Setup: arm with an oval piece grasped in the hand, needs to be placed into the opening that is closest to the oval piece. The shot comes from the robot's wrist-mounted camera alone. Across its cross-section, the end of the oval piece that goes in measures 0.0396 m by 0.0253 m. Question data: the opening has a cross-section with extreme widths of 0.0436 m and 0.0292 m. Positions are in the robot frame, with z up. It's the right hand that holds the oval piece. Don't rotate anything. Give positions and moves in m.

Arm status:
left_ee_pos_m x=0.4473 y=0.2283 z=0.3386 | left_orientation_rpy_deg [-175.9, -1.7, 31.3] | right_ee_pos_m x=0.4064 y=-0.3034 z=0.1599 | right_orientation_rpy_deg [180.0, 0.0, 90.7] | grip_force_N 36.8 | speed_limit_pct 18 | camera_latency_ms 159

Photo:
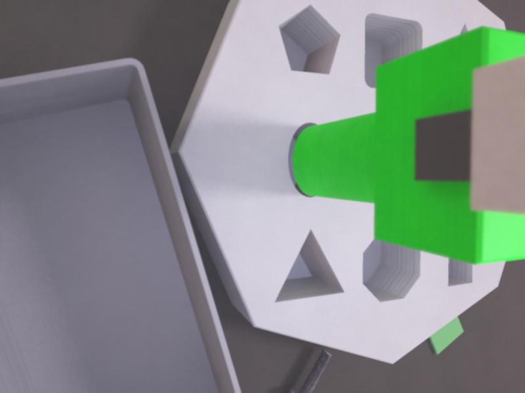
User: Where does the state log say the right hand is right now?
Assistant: x=0.4064 y=-0.3034 z=0.1599

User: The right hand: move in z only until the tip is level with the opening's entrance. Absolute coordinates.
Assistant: x=0.4064 y=-0.3034 z=0.1564
